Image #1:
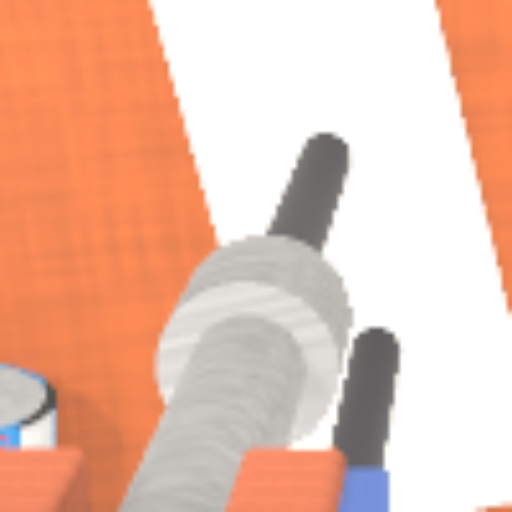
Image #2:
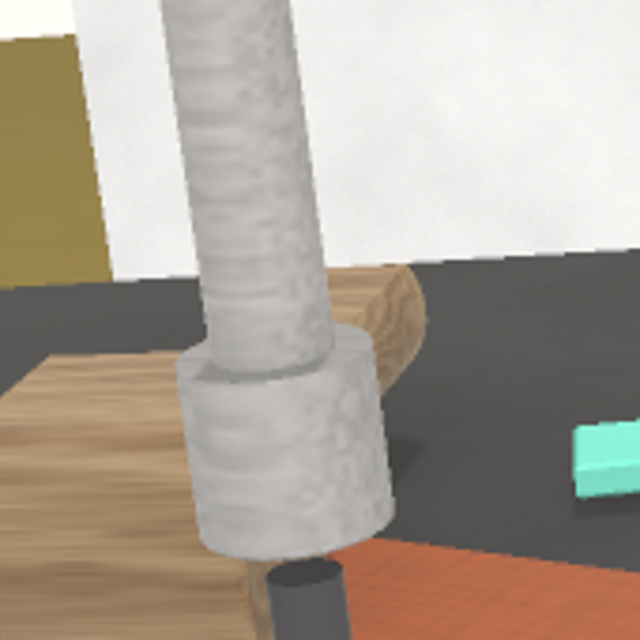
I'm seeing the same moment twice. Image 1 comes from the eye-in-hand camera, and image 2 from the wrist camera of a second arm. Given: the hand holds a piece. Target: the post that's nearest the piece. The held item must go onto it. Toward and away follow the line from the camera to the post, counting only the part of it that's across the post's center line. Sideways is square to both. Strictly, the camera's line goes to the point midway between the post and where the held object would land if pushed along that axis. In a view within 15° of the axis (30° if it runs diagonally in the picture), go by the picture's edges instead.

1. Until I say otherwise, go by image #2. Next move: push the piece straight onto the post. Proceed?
Yes. It's lined up and straight, so guide it straight on.
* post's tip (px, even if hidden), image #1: (273, 301)
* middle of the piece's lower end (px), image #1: (268, 314)
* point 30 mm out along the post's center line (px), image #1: (226, 428)
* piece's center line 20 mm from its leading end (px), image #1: (237, 397)
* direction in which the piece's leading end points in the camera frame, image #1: [-0.01, -0.29, 0.96]
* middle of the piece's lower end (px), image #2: (297, 526)
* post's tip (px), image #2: (304, 572)
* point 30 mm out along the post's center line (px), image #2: (251, 189)
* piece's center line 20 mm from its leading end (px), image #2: (262, 272)
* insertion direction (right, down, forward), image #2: [0.11, 0.95, 0.29]
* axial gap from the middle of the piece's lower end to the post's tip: 4 mm
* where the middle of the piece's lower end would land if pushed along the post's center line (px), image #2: (304, 572)
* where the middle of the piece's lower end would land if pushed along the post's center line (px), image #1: (273, 301)
